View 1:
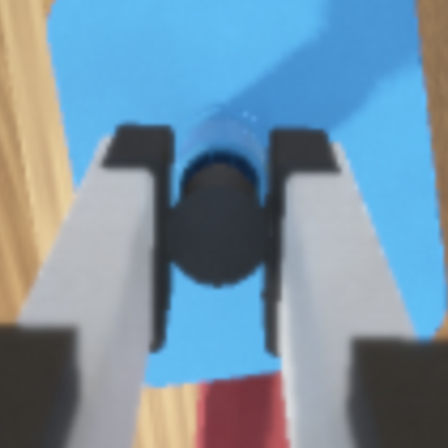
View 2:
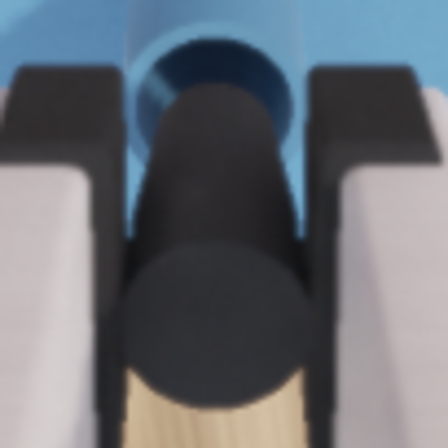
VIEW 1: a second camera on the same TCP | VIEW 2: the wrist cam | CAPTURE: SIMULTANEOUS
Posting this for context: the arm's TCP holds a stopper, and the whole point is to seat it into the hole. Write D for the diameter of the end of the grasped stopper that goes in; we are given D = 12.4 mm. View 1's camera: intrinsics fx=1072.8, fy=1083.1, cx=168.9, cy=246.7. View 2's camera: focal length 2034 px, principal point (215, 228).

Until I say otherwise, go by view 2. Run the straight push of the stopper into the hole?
Yes. It's lined up and straight, so push it straight in.
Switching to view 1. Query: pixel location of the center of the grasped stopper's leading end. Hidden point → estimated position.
(219, 195)
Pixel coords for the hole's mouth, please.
(219, 189)
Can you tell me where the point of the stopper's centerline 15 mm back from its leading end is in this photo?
(218, 214)
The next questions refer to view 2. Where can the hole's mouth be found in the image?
(214, 110)
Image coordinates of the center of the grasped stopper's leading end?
(215, 137)
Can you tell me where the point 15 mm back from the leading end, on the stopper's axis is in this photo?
(215, 225)
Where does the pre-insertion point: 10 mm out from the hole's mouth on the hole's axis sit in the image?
(215, 163)
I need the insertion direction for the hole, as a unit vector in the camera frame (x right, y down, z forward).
[0.00, -0.47, 0.88]
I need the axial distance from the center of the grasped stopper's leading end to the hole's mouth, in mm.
5.3
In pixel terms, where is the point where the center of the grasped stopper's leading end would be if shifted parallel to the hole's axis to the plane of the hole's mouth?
(215, 110)
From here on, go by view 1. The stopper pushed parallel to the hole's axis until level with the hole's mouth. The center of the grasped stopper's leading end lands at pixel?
(219, 189)
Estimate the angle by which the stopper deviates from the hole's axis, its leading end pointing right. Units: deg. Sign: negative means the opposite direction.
0
